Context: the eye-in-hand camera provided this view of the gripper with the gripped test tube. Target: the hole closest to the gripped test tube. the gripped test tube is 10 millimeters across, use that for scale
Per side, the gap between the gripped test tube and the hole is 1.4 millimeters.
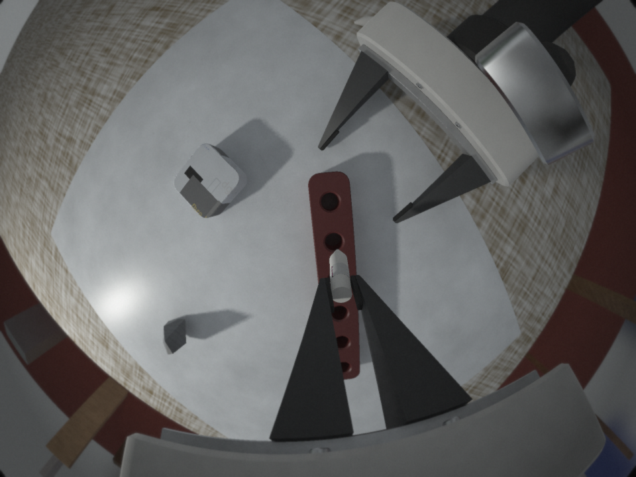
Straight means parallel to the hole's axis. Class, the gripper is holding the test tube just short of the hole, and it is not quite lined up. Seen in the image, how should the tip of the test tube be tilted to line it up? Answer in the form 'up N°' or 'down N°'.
down 18°
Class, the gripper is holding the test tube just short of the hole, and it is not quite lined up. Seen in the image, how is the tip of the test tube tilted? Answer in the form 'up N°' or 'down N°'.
up 18°
